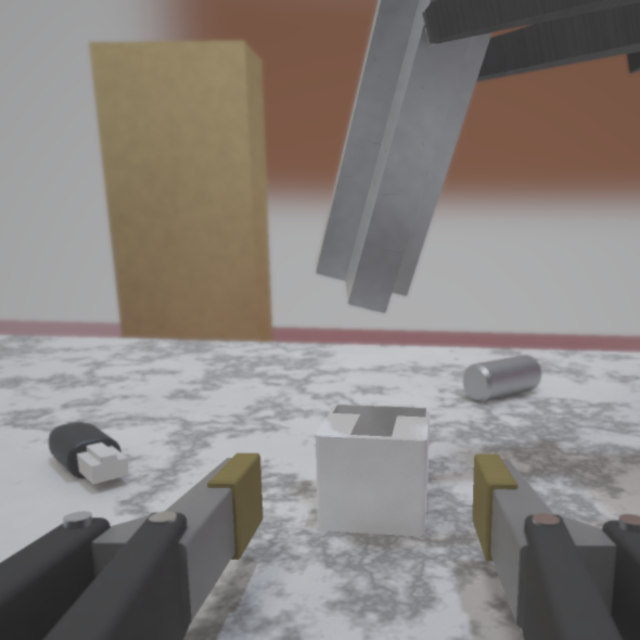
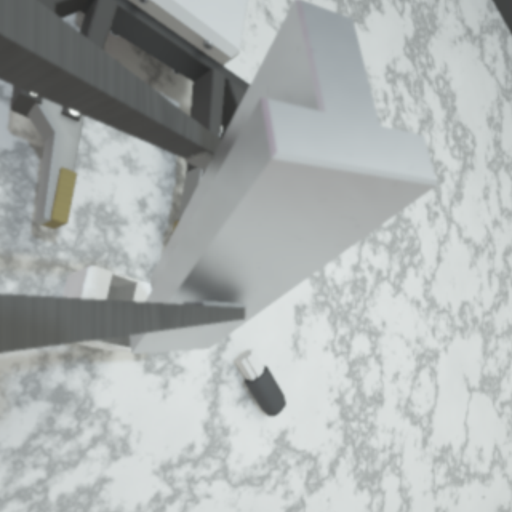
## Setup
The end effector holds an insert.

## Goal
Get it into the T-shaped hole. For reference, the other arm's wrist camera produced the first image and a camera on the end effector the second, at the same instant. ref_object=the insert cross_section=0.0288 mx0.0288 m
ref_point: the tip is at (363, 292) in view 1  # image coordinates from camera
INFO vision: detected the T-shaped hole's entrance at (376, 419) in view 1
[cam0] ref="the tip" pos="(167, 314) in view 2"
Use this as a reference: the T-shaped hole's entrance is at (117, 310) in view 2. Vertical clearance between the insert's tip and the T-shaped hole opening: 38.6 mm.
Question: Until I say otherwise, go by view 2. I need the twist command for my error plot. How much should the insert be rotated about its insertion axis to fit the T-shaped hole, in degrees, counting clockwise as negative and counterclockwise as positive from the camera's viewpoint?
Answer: -14°
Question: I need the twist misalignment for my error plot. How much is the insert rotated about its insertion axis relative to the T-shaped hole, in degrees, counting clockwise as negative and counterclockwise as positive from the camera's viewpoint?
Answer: 14°
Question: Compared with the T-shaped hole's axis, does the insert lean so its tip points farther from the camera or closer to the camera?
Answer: Farther
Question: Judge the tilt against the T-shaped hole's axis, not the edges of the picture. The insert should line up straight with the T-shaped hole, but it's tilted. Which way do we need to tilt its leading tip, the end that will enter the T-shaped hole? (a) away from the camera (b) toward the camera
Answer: b
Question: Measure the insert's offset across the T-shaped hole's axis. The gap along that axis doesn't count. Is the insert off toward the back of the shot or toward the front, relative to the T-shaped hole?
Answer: Toward the back
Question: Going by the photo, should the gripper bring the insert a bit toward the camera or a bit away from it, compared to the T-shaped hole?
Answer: A bit toward the camera, 3.5 mm.
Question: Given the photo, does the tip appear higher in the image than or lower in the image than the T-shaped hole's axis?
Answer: Lower
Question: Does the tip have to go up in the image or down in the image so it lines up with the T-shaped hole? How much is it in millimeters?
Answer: 4.0 mm up
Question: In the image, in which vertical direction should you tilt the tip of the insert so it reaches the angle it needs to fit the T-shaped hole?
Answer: Up
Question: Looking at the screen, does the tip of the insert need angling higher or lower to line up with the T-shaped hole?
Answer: Higher
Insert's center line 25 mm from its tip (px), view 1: (386, 208)
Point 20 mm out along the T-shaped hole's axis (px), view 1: (377, 356)
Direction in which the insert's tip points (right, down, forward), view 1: [-0.28, 0.85, 0.45]
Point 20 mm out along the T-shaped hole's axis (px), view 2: (136, 307)
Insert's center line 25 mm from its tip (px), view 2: (185, 291)
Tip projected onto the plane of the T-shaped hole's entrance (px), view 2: (126, 318)
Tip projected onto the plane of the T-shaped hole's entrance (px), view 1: (362, 416)
